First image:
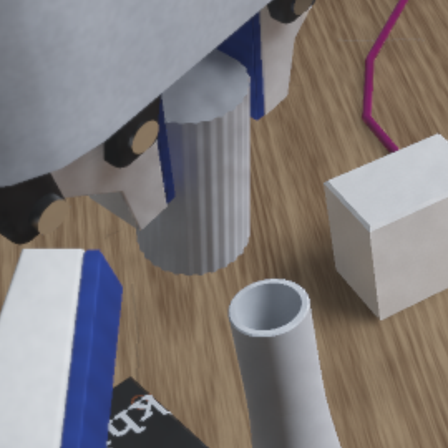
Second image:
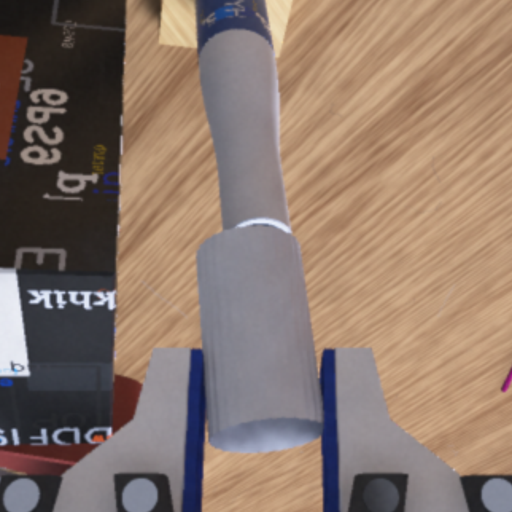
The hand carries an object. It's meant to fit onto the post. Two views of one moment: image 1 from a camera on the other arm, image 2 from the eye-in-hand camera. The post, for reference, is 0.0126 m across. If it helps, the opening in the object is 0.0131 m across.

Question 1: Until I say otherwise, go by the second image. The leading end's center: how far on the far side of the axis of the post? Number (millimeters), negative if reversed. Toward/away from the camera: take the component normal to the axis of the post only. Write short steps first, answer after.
The second image: leading end at (248, 252), post at (258, 242)
The first image: leading end at (193, 233), post at (268, 306)
Let g be the gap along the axis, d the offset away from the second image's camera, and s the offset to the right in the second image
s ≈ -1.9 mm
In the second image it looks 1.5 mm out along the axis: 0.75 g + 0.66 d + 0.01 s = 1.5
In the first image it looks 12.9 mm out along the axis: 0.73 g - 0.49 d + 0.48 s = 12.9
Solving: g = 11.6 mm, d = -10.9 mm
Answer: -10.9
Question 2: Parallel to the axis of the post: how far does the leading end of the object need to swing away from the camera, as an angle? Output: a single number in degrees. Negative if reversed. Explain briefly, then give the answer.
If it were straight, the object would be seen about 50° from end-on
It's seen about 60° from end-on
Its rear end leans 60 - 50 = 10° further from the camera, so its leading end points nearer to the camera
Answer: 10
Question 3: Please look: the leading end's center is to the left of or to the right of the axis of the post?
Left
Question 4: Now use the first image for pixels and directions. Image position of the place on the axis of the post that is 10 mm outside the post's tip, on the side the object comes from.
(259, 257)
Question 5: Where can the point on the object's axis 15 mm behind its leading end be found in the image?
(190, 161)
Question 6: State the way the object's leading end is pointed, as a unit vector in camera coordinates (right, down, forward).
[-0.08, 0.74, 0.66]
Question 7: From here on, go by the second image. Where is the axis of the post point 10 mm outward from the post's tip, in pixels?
(263, 285)
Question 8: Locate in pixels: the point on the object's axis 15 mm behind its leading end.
(257, 339)
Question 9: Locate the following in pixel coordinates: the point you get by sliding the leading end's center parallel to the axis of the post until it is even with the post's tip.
(242, 201)
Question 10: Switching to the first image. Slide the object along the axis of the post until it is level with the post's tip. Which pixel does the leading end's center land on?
(206, 289)
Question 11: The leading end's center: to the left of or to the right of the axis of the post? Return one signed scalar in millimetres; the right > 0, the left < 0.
-8.8
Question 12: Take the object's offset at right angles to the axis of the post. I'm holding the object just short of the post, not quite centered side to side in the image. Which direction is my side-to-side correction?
Rightward.
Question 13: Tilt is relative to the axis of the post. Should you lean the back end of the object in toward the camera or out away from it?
away
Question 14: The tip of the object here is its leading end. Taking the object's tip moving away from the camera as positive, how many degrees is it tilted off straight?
8°
